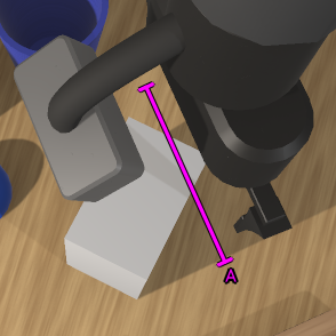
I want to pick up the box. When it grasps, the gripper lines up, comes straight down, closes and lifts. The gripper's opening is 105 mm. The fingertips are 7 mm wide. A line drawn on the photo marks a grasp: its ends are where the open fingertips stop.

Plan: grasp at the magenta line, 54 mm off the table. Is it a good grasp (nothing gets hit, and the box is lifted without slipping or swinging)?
No.
